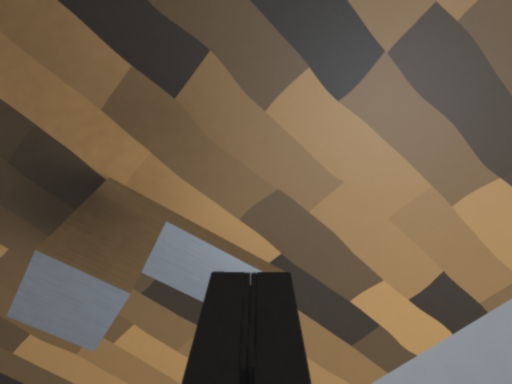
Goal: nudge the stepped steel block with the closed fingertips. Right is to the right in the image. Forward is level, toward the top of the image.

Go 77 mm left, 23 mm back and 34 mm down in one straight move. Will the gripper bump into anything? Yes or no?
Yes
